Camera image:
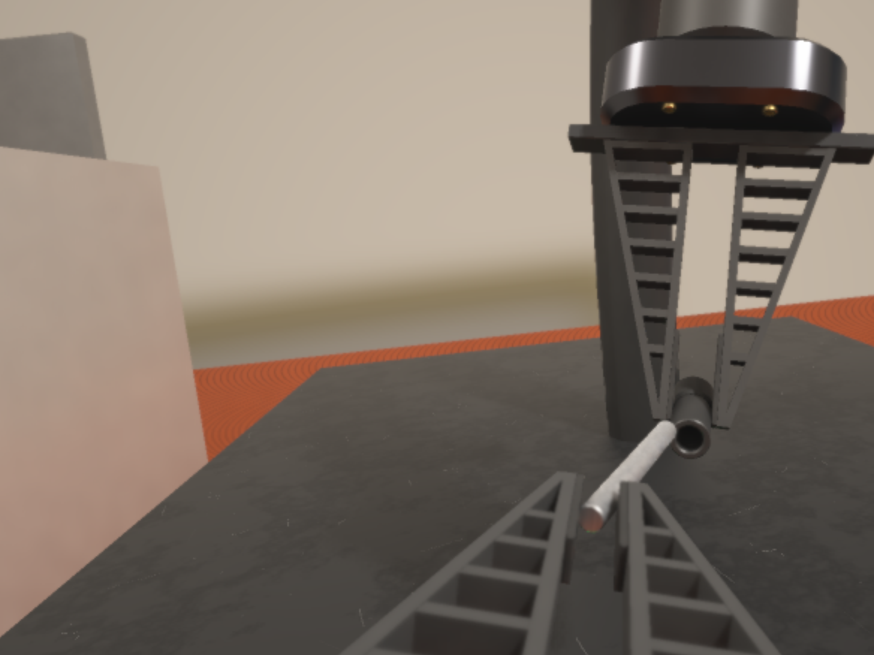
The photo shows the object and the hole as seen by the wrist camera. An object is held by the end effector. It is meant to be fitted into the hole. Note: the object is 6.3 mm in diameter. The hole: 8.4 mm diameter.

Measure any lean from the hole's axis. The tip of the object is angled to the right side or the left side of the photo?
It is angled to the right side.

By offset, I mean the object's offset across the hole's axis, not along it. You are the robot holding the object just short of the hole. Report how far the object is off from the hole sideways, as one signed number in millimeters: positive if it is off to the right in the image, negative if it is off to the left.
-7 mm

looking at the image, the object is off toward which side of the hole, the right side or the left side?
the left side

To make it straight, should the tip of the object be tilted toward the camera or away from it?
The tip should be tilted 3° toward the camera.

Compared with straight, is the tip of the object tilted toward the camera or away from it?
The tip is tilted 3° away from the camera.

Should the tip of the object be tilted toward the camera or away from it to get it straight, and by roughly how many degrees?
Toward the camera, 3°

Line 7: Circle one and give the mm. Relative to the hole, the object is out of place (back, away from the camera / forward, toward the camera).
Forward, toward the camera, 4 mm

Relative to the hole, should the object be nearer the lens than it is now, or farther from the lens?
Farther

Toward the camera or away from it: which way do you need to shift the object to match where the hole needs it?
Away
